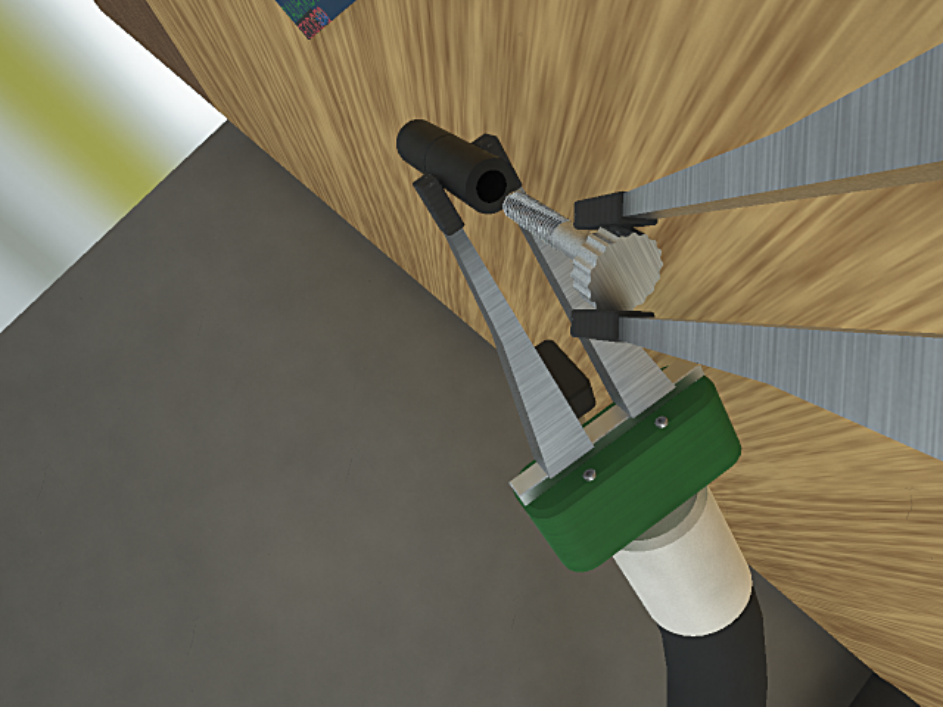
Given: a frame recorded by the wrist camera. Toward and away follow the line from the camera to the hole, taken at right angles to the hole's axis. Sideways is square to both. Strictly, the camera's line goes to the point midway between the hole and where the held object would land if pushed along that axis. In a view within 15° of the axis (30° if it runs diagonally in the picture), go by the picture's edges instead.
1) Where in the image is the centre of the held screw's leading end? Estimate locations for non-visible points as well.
(515, 204)

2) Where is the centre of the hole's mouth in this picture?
(491, 186)

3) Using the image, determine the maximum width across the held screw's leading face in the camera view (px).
29 px

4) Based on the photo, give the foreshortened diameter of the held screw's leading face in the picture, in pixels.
23 px

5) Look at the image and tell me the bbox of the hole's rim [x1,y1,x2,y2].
[476, 169, 506, 202]

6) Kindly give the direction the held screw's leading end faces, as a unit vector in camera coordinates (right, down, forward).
[-0.41, -0.45, 0.79]

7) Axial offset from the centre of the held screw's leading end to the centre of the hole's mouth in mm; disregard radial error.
10.6 mm

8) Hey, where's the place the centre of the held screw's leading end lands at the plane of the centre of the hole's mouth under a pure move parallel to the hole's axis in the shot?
(498, 194)

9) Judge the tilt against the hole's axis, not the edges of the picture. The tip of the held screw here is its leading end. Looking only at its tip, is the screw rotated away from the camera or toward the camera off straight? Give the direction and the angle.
Toward the camera, 1.7°

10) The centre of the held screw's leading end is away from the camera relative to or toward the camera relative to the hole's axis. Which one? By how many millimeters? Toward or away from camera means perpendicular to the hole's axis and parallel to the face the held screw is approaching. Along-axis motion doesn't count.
Away, 3.3 mm

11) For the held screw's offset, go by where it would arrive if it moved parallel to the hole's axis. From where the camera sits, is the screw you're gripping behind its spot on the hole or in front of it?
Behind

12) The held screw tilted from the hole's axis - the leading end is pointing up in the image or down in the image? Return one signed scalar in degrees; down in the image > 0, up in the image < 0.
-0.8
